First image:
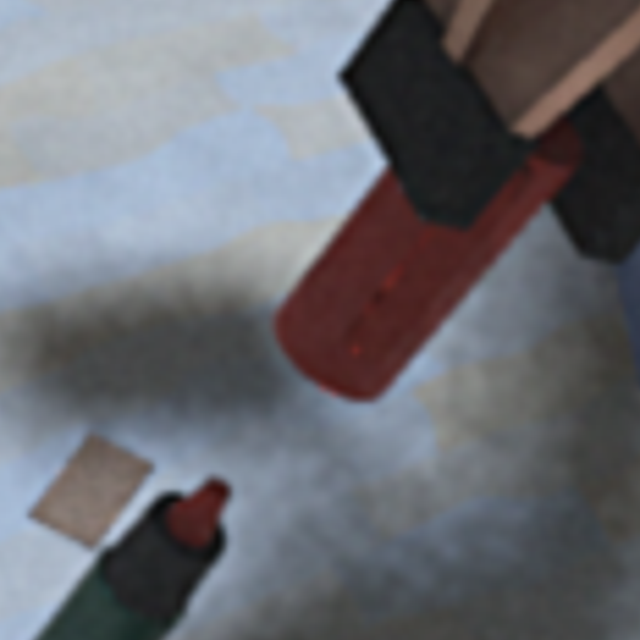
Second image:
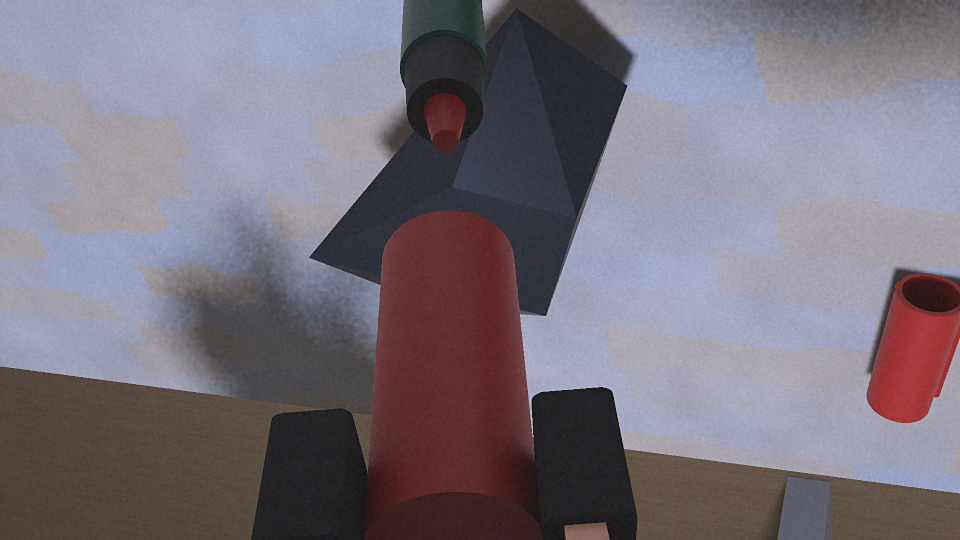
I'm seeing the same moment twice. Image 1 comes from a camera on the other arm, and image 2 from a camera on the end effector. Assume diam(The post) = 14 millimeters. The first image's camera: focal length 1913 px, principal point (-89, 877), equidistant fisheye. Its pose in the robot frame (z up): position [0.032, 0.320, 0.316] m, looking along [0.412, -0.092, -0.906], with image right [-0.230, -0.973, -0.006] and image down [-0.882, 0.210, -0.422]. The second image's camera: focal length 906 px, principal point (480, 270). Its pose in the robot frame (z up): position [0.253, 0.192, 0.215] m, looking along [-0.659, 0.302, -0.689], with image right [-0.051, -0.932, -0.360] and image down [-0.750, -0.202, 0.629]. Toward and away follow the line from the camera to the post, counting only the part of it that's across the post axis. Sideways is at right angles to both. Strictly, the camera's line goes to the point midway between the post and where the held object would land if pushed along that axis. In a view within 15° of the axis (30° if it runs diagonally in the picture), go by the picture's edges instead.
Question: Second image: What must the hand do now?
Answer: It's lined up and straight, so push it straight on.
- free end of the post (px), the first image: (219, 487)
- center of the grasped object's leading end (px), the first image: (330, 351)
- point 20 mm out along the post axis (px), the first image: (294, 394)
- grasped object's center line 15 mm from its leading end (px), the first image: (393, 272)
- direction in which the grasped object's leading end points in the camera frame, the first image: [-0.38, 0.48, 0.79]
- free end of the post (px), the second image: (445, 141)
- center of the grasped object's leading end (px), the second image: (448, 261)
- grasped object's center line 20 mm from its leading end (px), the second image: (450, 372)
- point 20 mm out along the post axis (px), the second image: (447, 219)
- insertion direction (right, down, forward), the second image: [-0.04, -0.66, 0.75]
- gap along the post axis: 28.9 mm
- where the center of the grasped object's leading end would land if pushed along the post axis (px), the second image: (445, 142)
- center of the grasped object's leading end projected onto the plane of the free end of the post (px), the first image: (220, 488)
